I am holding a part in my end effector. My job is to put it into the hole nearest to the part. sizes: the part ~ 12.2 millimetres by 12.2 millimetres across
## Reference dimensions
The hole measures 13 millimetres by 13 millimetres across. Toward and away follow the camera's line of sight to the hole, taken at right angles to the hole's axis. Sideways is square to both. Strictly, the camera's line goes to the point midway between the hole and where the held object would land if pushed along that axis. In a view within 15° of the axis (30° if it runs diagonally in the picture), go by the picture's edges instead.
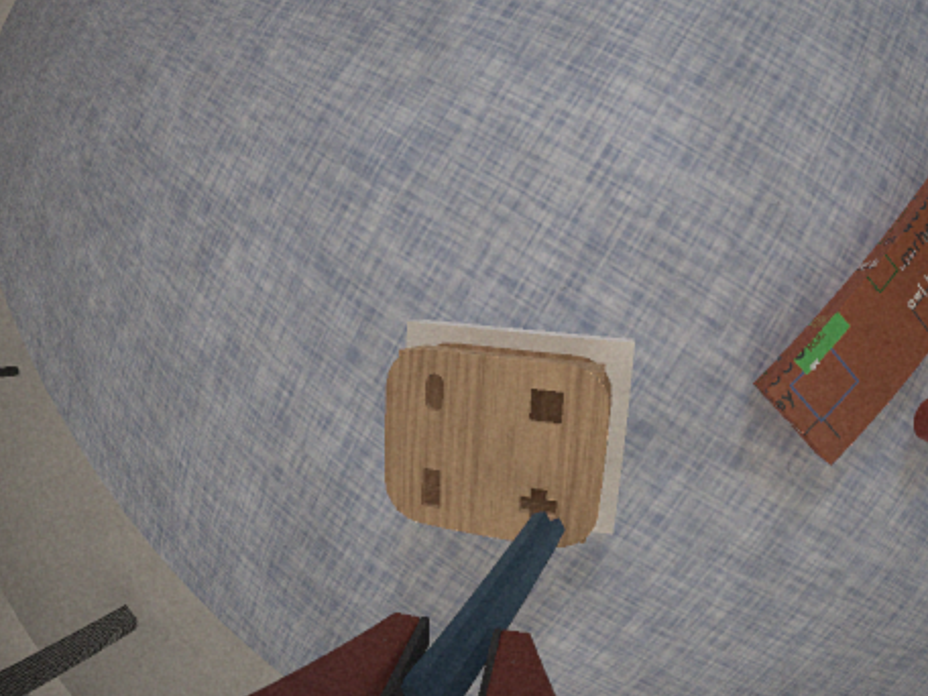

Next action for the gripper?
Tilt the part's back end 6.8° right and 7.7° closer to the camera, pivoting on its tip. Turn it 27.5° clockwise, as seen from its back end. Move the part 5.6 mm left and 1.7 mm closer to the camera. Then slide it straight in.
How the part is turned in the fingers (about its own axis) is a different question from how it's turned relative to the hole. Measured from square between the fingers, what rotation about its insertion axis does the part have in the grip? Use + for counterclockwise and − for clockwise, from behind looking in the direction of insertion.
28.9°
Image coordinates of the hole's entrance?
(537, 506)
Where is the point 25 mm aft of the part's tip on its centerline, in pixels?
(519, 567)
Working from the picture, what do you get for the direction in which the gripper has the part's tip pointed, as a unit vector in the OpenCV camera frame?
[0.28, -0.08, 0.96]
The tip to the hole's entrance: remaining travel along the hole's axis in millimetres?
9.6 mm
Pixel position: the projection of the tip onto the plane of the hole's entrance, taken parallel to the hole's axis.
(550, 516)
